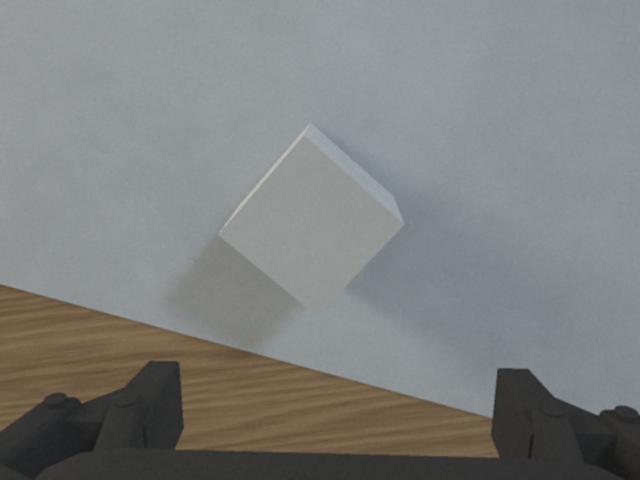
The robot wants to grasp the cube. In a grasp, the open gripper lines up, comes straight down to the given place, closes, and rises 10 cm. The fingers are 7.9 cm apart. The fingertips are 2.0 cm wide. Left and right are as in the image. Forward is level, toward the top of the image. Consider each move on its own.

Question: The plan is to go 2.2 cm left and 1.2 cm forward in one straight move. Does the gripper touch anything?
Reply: No.

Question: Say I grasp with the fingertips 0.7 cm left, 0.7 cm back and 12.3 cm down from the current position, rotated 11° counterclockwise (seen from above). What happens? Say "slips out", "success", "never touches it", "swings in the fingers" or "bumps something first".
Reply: slips out

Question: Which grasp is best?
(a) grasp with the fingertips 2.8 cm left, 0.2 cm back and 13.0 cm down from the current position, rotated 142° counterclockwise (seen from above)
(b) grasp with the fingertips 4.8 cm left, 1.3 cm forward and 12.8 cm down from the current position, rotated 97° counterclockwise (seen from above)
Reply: (a)

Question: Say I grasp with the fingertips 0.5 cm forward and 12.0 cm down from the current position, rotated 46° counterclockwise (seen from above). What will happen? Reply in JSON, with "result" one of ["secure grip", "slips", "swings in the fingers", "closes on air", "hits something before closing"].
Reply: {"result": "secure grip"}

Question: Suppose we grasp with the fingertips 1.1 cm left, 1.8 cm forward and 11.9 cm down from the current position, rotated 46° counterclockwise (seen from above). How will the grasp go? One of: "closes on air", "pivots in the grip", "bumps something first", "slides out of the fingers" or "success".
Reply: success

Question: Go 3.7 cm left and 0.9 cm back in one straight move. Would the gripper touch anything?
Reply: No

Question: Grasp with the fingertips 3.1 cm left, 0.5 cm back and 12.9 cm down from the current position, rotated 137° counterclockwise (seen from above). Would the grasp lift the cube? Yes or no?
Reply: Yes

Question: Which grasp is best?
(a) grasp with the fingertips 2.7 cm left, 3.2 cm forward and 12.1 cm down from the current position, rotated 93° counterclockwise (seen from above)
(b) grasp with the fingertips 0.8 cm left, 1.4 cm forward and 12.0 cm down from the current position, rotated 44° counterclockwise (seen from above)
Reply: (b)

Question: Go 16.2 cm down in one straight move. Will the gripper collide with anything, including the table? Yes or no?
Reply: Yes

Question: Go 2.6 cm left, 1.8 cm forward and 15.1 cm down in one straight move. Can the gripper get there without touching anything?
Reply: No
